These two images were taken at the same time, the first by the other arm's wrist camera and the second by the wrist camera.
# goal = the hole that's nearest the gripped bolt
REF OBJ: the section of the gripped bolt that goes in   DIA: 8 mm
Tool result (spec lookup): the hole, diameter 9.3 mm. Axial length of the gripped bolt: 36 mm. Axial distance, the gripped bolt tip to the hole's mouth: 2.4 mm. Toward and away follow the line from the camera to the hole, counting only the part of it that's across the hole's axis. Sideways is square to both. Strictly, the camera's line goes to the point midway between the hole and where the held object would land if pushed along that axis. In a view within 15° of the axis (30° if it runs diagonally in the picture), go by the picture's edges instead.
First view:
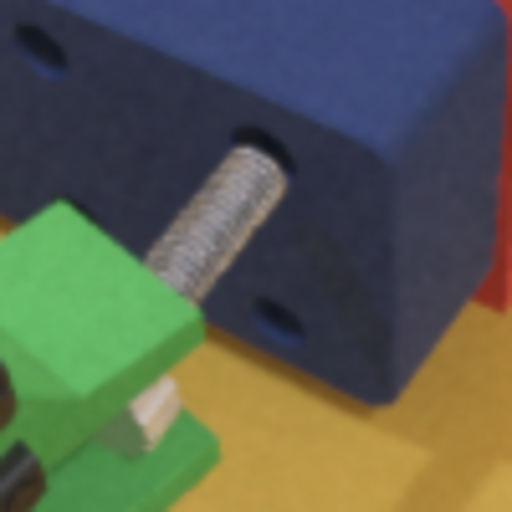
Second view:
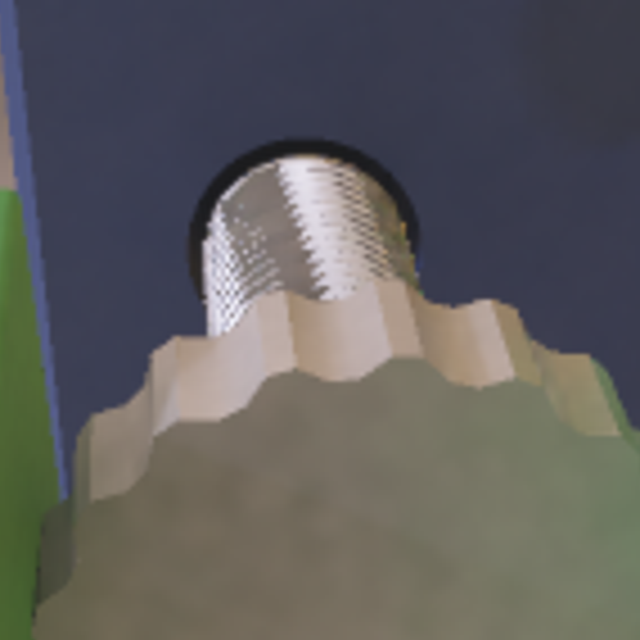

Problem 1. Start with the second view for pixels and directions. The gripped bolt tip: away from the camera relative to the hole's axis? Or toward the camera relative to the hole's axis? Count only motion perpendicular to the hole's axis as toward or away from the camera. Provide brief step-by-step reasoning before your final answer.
The second view: tip at [304, 249], hole at [304, 251]
The first view: tip at [258, 170], hole at [263, 154]
Let g be the gap along the axis, d the offset away from the second view's camera, and s the offset to the right in the second view
s ≈ 0.0 mm
In the second view it looks -0.1 mm out along the axis: 0.34 g + 0.94 d = -0.1
In the first view it looks 1.8 mm out along the axis: 0.85 g + 0.22 d + 0.47 s = 1.8
Solving: g = 2.4 mm, d = -1.0 mm
Answer: Toward
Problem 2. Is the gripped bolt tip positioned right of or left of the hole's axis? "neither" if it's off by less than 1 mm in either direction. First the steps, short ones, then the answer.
Tip at [304, 249], hole at [304, 251]
Gap along the axis ≈ 2.4 mm
Pushed straight in, it lands at [304, 228]
Its miss has a component of 0.3 px left
Scale that way ≈ 25.28 px/mm
Offset = 0.3 / 25.28 = 0.0 mm
Answer: neither
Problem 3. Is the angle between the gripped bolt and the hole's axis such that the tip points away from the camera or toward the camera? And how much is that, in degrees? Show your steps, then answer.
Tip at [304, 249]
30 mm back along its center line: [363, 587]
If it were straight, that would be at [312, 598]
The difference has a component of 8.9 px toward the camera
At about 30.84 px/mm, that's 8.9 / 30.84 = 0.3 mm
Its rear end leans asin(0.3 / 30) = 1° that way, so its tip points away from the camera
Answer: Away, 1°
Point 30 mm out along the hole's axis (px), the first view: [113, 330]
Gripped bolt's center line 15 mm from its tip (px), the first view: [187, 261]
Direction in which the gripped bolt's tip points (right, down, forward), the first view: [0.54, -0.71, 0.45]
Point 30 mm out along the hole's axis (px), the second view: [312, 590]
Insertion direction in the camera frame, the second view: [-0.03, -0.40, 0.92]
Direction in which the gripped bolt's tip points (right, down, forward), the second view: [-0.08, -0.38, 0.92]
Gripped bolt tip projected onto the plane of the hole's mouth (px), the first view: [269, 157]
